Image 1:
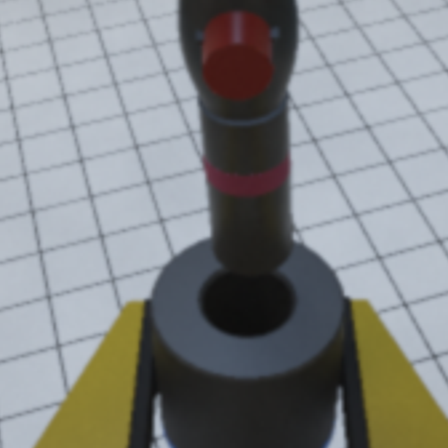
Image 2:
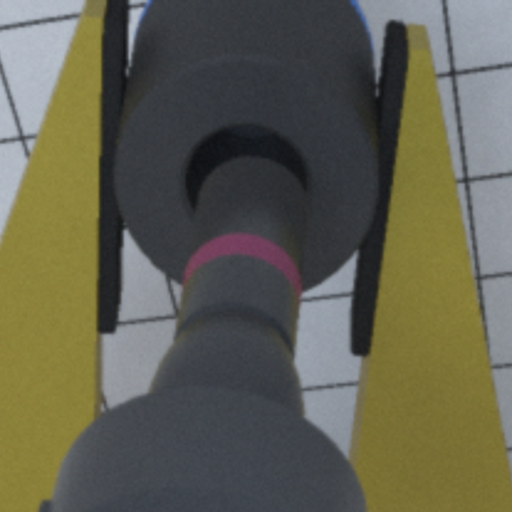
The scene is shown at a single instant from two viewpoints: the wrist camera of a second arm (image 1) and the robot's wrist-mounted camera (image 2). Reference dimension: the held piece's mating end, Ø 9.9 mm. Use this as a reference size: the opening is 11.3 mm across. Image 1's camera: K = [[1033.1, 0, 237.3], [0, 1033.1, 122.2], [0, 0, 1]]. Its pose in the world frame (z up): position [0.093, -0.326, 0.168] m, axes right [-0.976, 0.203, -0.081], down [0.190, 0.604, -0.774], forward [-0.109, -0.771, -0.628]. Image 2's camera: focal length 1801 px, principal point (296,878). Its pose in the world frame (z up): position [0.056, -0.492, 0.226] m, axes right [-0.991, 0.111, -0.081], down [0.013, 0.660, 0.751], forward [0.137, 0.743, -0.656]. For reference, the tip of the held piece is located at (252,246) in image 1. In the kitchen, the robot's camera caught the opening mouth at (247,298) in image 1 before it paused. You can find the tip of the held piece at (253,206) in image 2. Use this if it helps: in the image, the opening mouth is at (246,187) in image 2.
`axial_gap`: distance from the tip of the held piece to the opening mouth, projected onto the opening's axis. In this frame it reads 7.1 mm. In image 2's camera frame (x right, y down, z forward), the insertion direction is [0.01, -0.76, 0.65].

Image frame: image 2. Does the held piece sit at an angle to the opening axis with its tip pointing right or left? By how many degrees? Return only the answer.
Right, 2°
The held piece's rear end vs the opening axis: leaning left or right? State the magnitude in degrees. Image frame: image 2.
Left, 2°
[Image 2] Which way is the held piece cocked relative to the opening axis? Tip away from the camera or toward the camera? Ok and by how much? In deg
0°
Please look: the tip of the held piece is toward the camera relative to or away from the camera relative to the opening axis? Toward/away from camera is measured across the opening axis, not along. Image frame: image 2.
Toward
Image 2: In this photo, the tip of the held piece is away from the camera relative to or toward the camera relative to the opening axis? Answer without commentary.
Toward
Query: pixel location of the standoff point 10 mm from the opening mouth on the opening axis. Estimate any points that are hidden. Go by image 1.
(246,243)
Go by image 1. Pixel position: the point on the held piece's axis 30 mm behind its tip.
(239,45)
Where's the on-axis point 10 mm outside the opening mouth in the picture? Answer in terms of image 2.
(242,246)
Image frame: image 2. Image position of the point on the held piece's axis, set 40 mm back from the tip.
(215,484)
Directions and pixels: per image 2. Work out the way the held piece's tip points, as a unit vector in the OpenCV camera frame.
[0.06, -0.76, 0.65]
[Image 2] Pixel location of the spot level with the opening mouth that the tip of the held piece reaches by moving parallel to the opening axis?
(255,166)
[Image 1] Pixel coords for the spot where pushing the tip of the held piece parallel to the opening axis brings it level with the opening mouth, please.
(253,285)
